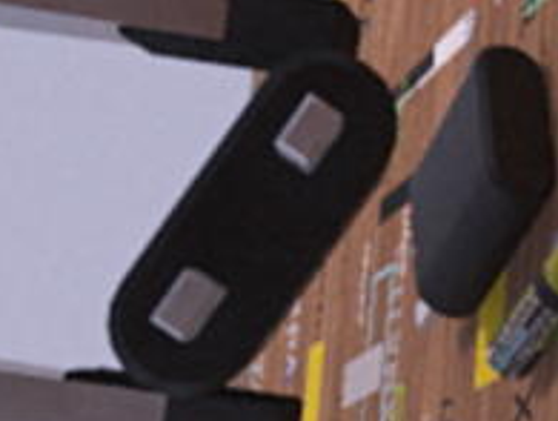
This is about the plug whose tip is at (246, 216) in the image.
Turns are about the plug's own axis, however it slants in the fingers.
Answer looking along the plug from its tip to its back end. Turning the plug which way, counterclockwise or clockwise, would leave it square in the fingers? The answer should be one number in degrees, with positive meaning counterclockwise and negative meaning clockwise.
26

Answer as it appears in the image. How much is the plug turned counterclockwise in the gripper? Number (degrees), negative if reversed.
-26
